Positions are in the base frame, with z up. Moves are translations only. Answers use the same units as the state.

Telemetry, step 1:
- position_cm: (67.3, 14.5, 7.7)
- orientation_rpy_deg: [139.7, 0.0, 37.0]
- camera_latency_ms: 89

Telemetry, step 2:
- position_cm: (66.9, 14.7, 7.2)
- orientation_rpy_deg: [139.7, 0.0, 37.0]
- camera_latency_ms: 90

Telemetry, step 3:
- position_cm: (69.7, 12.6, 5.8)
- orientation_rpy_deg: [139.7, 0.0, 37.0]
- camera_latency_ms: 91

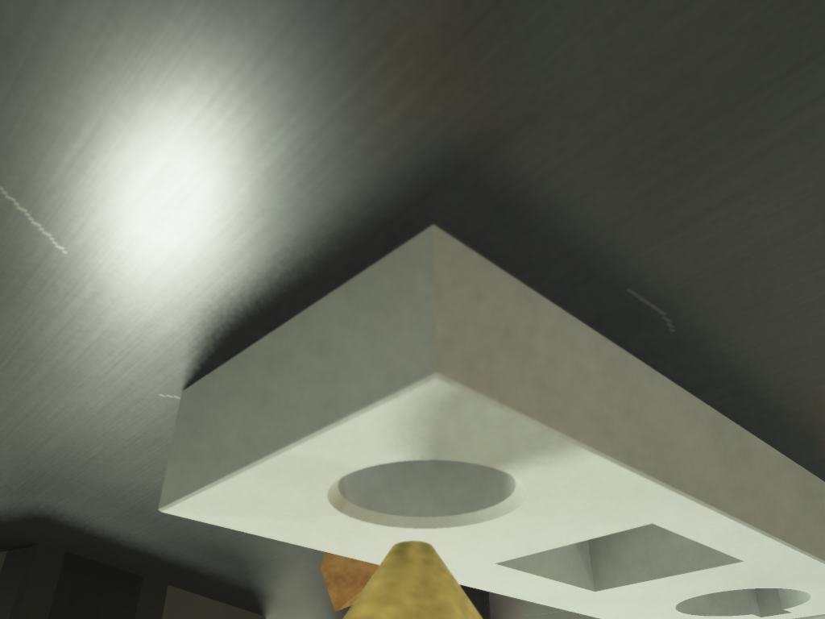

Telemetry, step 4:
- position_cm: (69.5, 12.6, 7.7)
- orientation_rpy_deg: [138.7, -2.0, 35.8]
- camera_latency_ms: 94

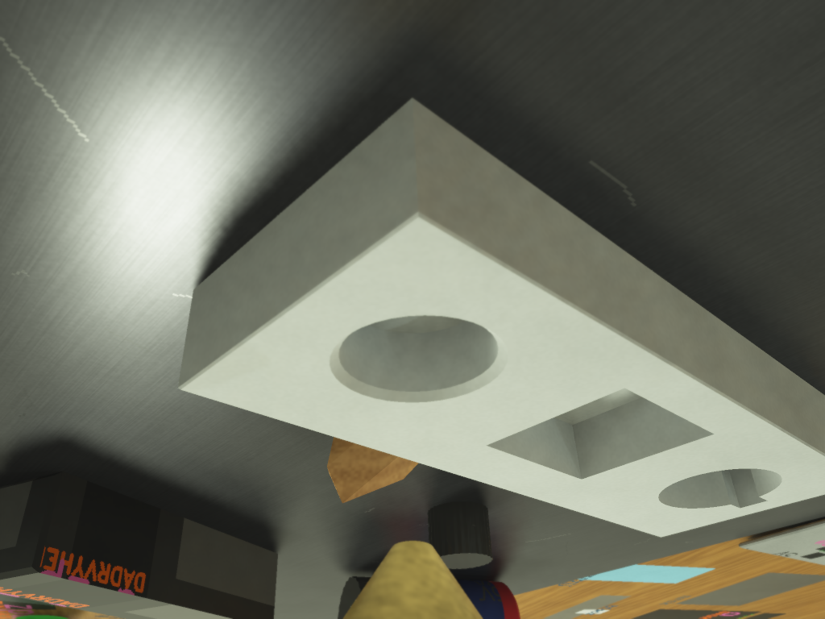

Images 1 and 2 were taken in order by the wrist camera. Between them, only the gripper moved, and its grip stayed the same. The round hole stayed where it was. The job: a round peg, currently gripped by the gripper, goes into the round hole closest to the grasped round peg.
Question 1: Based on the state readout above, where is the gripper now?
(69.5, 12.6, 7.7)

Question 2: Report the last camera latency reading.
94 ms
